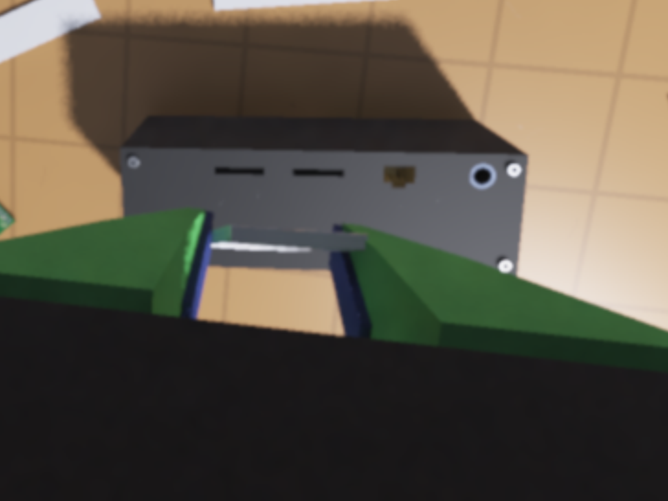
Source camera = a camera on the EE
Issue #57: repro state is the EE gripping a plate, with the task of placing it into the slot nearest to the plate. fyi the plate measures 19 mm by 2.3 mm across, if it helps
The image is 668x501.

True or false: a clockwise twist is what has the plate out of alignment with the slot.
True
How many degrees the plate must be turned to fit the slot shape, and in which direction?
5° counterclockwise
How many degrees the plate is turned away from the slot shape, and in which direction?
5° clockwise
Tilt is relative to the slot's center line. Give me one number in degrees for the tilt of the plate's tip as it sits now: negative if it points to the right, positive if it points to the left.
+7°
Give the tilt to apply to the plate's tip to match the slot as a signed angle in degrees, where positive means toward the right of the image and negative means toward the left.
+7°
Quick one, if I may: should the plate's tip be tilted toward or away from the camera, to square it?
Toward
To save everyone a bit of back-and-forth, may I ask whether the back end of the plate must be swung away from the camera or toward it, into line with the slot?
Away
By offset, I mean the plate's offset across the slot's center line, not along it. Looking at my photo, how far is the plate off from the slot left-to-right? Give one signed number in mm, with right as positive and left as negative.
-1 mm
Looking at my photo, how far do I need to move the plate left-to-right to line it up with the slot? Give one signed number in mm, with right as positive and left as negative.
+1 mm
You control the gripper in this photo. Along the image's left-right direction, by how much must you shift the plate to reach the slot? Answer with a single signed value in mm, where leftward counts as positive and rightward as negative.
-1 mm
